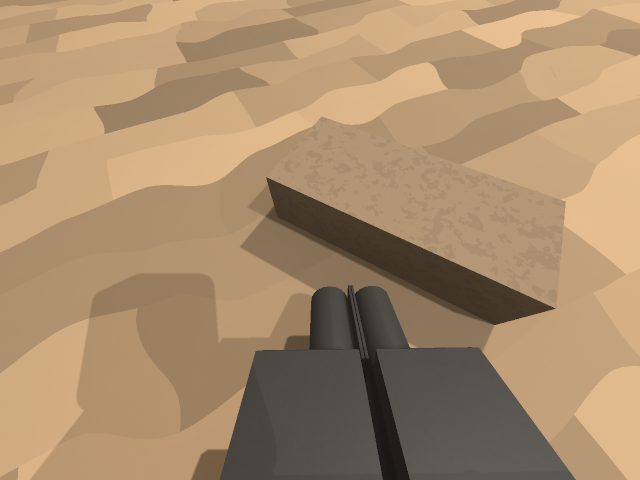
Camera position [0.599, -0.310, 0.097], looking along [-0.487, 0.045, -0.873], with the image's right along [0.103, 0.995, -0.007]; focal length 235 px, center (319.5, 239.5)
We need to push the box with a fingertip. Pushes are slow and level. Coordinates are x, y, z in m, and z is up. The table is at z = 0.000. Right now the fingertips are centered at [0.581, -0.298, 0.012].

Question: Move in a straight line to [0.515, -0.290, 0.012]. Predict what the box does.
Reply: It slides, and turns clockwise by about 35° (seen from above).
